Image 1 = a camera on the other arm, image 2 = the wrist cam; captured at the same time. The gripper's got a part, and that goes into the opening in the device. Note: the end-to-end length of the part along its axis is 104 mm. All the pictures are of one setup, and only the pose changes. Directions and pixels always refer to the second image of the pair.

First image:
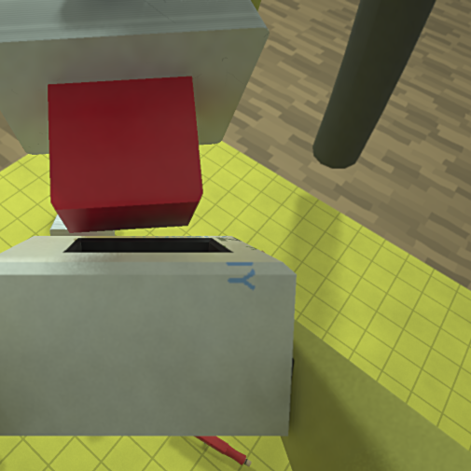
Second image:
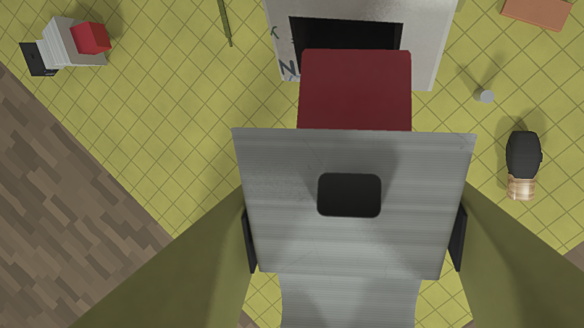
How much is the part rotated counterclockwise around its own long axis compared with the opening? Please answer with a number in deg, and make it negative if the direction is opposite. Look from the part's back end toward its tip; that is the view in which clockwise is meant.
0
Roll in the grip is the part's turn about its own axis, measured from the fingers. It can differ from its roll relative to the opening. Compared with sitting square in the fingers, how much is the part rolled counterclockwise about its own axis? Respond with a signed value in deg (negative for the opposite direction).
1
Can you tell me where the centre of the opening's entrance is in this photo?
[345, 51]

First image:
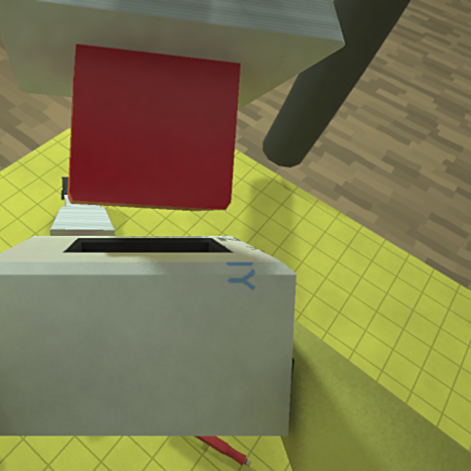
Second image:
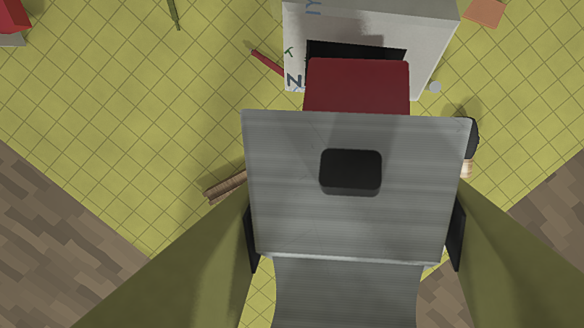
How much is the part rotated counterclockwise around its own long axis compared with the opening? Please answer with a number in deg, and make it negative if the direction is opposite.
9
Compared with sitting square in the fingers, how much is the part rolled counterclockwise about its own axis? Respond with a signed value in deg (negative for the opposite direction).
0
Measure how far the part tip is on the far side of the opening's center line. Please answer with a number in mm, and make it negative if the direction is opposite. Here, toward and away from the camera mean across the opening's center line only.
-5.4
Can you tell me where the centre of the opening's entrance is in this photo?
[352, 68]

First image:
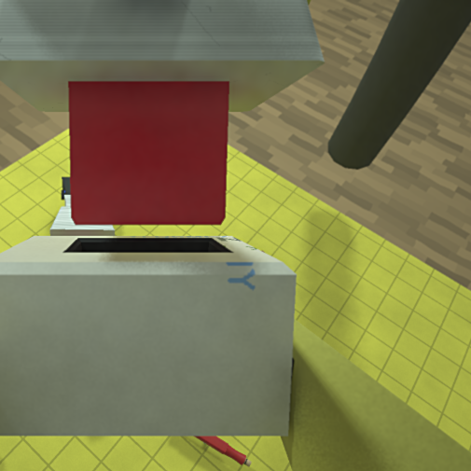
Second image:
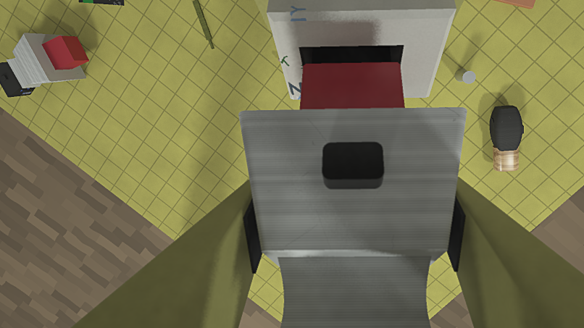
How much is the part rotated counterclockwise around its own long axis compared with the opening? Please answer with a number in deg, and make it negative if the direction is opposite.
0
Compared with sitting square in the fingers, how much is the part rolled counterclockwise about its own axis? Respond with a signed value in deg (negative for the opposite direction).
0
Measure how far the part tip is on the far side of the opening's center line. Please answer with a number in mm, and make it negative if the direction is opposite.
0.0
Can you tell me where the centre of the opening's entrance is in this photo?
[351, 71]
